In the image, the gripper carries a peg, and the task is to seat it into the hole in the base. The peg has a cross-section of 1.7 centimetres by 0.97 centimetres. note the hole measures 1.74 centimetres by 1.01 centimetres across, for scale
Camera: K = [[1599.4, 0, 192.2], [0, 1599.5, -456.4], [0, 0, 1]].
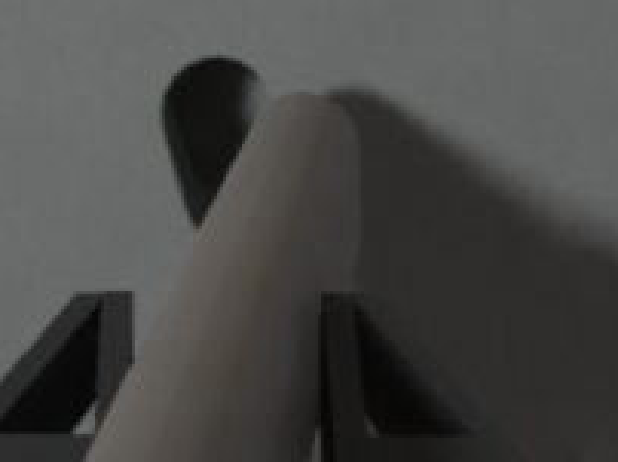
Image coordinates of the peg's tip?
(304, 190)

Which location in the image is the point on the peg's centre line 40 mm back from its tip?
(225, 414)

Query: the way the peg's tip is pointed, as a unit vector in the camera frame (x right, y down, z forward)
[0.19, 0.05, 0.98]

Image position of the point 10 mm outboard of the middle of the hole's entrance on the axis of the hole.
(231, 184)

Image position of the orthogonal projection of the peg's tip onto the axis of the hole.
(230, 180)

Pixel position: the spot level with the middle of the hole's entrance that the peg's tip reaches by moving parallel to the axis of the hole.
(297, 162)

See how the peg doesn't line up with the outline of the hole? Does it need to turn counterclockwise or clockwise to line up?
counterclockwise

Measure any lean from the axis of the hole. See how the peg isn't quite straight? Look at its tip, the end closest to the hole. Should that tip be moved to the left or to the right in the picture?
Left

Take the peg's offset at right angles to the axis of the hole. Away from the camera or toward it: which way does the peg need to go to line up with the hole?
toward

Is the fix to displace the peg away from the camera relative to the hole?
No

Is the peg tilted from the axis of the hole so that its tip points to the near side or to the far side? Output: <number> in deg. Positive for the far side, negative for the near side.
-1
